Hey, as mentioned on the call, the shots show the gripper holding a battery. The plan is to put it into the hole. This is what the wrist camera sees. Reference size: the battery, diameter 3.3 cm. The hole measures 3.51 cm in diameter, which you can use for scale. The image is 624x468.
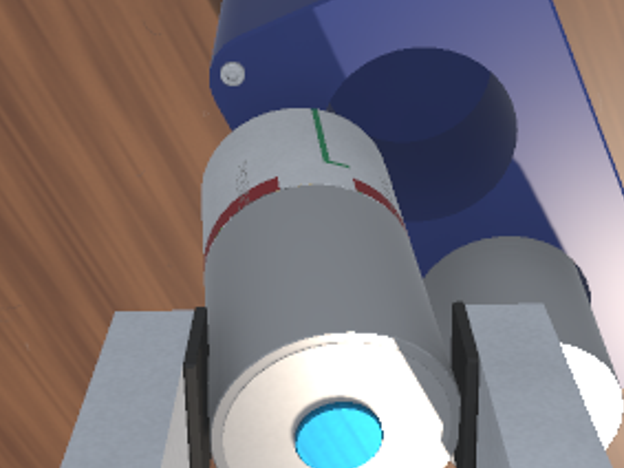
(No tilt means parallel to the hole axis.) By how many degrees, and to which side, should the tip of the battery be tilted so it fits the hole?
5.7° to the right
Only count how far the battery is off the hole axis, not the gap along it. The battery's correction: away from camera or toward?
Toward the camera.
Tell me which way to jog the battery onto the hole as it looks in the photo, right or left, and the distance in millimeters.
Right, 23 millimeters
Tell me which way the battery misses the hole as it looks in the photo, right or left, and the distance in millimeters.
Left, 23 millimeters
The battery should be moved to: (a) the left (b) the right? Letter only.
b
